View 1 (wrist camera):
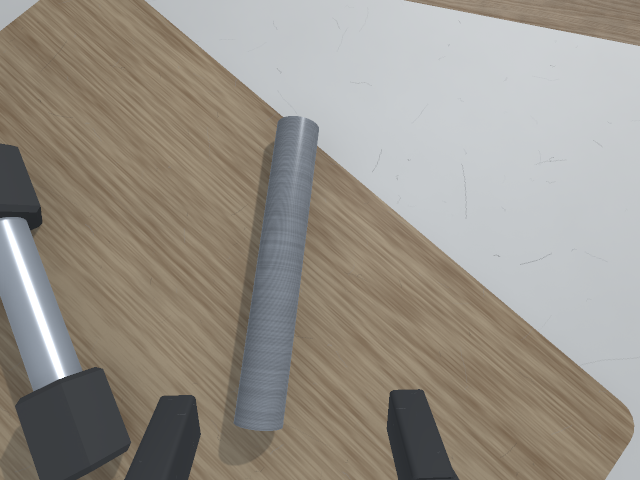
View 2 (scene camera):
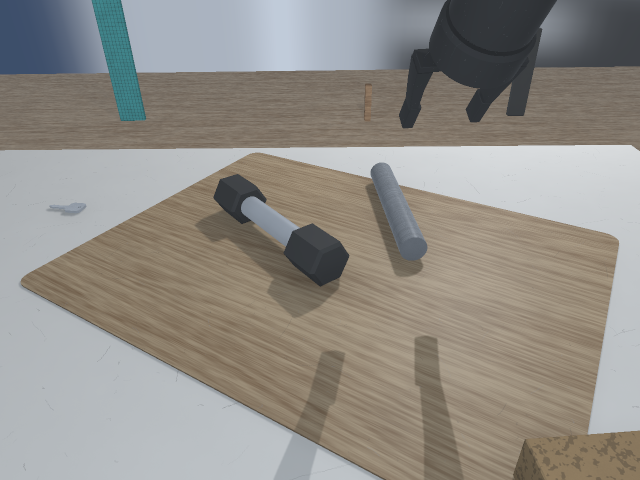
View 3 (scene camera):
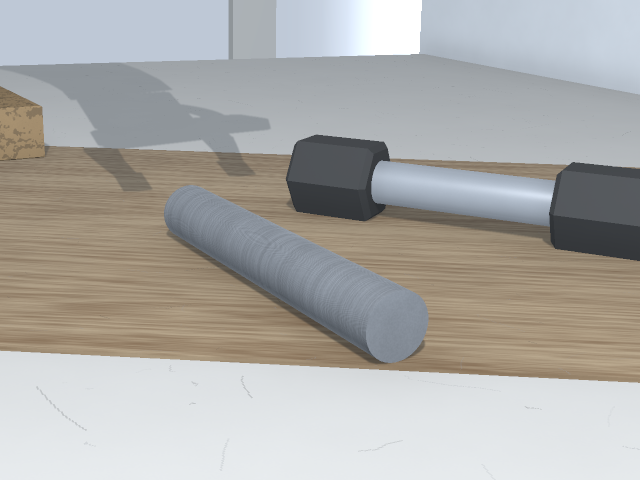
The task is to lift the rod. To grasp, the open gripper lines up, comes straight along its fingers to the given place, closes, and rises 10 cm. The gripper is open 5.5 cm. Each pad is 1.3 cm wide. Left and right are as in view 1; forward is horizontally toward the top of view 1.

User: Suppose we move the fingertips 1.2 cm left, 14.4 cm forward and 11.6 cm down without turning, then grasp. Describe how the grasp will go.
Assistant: It's held firmly, and lifts cleanly.

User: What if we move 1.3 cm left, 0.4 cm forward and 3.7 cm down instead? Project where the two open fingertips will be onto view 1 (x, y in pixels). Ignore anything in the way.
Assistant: (191, 385) and (336, 381)
